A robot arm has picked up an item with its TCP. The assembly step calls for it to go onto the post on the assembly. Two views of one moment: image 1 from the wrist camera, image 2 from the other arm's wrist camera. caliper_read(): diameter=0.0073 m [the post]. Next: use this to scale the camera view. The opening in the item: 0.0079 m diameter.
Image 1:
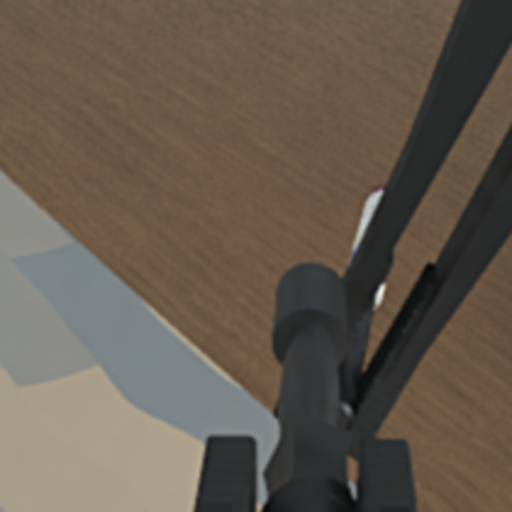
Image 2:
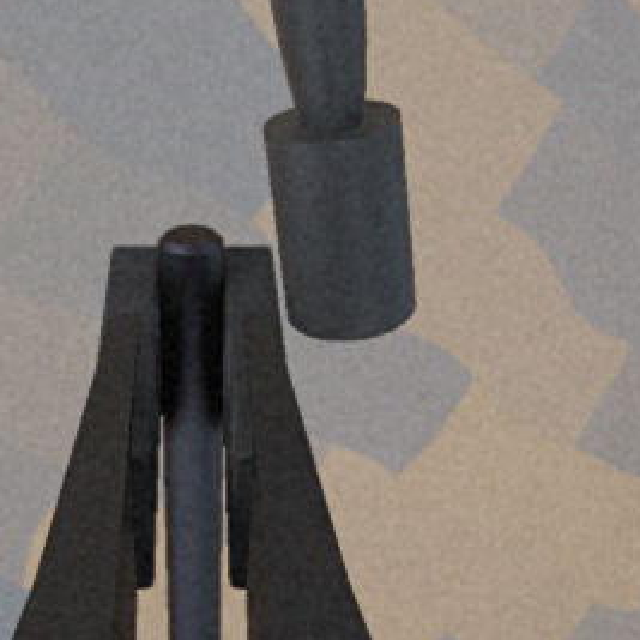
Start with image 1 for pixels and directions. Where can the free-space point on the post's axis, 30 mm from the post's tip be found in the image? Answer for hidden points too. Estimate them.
(312, 505)
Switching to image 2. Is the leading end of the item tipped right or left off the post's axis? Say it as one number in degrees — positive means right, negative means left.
8
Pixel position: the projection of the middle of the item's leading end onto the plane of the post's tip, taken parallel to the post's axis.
(351, 319)
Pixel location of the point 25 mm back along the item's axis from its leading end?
(323, 46)
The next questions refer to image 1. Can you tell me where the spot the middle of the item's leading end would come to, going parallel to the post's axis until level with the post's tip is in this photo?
(311, 292)
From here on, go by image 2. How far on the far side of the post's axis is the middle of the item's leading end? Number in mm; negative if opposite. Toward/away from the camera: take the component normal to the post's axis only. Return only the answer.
-19
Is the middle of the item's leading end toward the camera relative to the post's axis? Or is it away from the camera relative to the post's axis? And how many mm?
Toward, 19 mm
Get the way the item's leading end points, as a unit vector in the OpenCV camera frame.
[0.15, 0.95, 0.28]
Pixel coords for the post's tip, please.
(190, 234)
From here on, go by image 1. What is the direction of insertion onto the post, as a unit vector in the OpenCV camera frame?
[0.14, -0.34, 0.93]
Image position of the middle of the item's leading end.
(310, 293)
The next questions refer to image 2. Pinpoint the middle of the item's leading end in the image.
(351, 311)
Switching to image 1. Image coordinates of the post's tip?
(333, 419)
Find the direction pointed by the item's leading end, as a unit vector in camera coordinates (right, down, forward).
[0.02, -0.42, 0.91]
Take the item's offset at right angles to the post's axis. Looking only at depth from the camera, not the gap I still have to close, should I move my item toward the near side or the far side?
Toward the far side.
